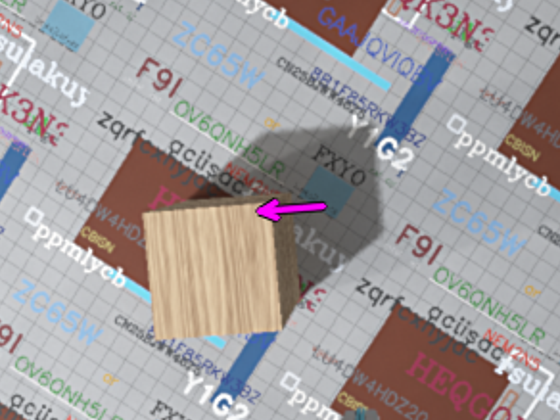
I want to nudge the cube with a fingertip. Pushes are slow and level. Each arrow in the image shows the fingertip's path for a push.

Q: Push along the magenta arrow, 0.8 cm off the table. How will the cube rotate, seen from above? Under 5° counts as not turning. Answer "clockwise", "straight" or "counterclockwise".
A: counterclockwise
